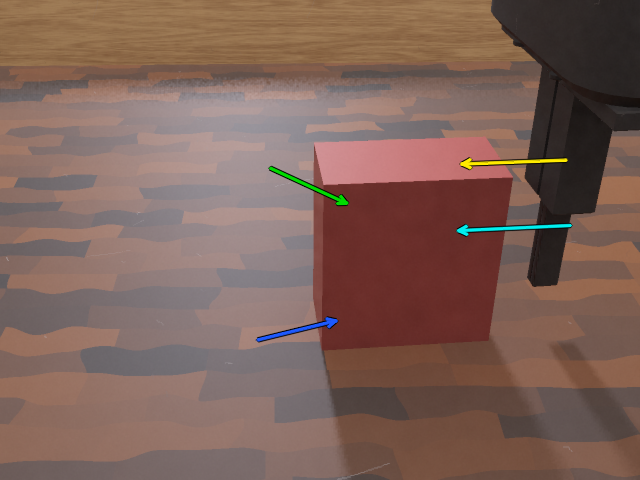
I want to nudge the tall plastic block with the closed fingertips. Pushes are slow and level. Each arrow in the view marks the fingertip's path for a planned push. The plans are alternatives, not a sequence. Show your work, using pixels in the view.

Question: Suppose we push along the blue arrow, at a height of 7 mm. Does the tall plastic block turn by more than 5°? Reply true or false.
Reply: Center of mass: [403, 243]
Path: [258, 339] to [335, 320]
Looking along the push, its line passes 1 mm right of the center of mass.
That leaves almost no lever to turn it.
Answer: false

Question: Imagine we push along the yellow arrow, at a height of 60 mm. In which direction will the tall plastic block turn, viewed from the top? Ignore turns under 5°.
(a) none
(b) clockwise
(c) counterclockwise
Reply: Center of mass: [403, 243]
Path: [565, 160] to [462, 164]
Looking along the push, its line passes 15 mm right of the center of mass.
Pushing on the right turns it counterclockwise.
Answer: c
